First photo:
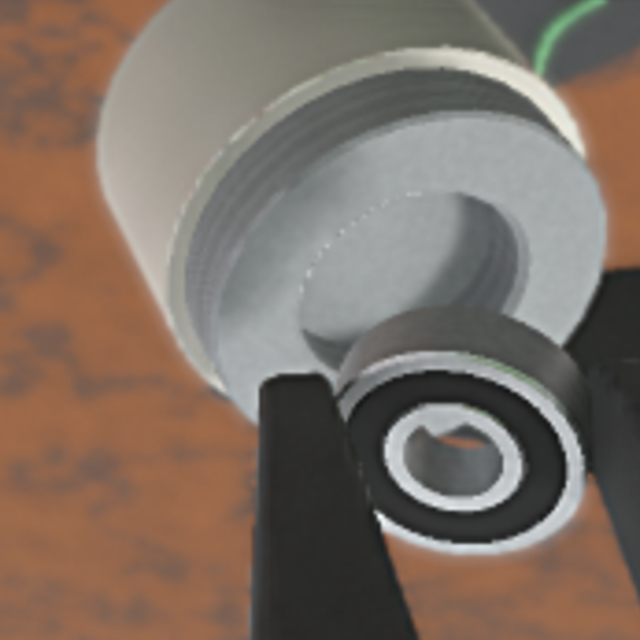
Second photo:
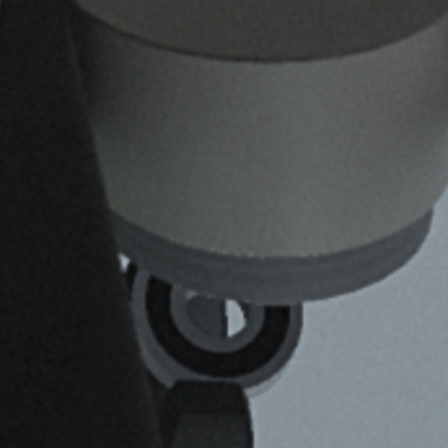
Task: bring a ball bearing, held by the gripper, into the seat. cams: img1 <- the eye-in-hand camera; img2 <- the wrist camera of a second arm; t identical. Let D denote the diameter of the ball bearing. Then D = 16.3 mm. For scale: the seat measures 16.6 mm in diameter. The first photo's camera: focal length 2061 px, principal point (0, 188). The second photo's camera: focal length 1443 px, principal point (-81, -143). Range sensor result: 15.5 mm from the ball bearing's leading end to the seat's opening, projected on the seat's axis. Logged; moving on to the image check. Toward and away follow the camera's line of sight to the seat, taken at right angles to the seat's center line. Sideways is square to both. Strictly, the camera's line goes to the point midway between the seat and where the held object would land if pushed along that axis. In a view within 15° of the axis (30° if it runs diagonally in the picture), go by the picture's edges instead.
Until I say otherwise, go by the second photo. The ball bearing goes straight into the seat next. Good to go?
Not yet. Swing the ball bearing's tail end 5 degrees to the right and 32 degrees nearer to the camera, pivoting on its leading end. Move the ball bearing 4 mm to the right and 3 mm nearer to the camera. Then guide it straight in.
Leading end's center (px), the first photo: (463, 408)
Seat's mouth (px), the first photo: (413, 293)
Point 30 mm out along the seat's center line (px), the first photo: (615, 594)
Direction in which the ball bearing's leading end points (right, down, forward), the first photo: [0.31, -0.54, 0.79]
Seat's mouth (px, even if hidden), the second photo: (255, 193)
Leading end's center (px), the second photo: (217, 305)
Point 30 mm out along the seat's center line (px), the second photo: (255, 446)
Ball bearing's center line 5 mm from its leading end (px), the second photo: (213, 321)
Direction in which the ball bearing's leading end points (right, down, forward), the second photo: [-0.09, -0.57, -0.82]
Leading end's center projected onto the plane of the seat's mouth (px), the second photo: (215, 171)
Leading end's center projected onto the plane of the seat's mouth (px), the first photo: (370, 266)

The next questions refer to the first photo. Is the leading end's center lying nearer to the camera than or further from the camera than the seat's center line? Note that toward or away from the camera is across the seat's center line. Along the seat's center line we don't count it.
Nearer

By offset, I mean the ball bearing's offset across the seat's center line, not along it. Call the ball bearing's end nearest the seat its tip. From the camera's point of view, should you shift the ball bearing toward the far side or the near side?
The far side
